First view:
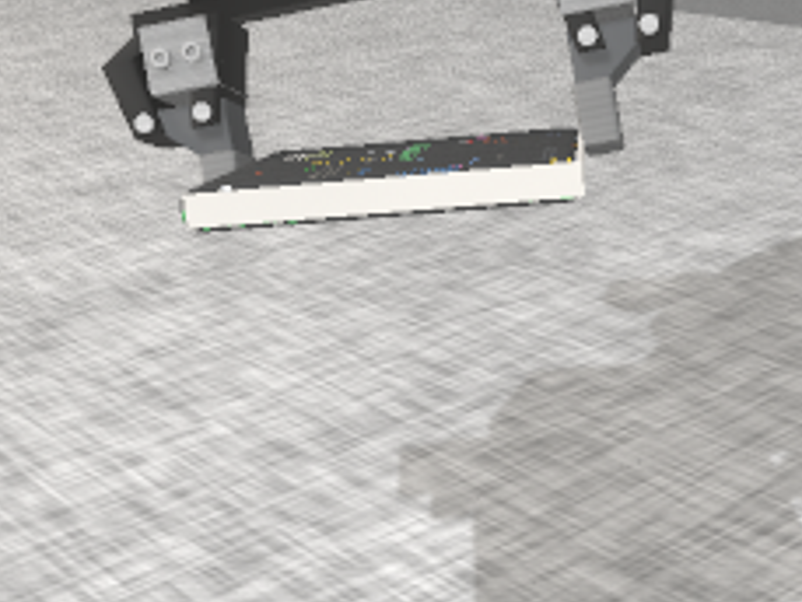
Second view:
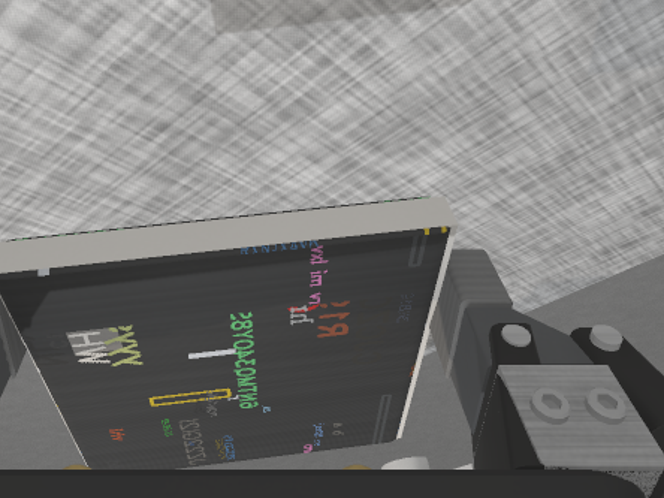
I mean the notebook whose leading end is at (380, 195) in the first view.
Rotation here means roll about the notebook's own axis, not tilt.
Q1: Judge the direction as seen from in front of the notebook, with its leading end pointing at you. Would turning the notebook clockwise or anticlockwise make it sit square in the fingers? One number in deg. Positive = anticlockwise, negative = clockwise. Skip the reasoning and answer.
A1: 6
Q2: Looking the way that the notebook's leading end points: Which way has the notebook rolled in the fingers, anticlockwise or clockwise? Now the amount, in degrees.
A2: 6° anticlockwise
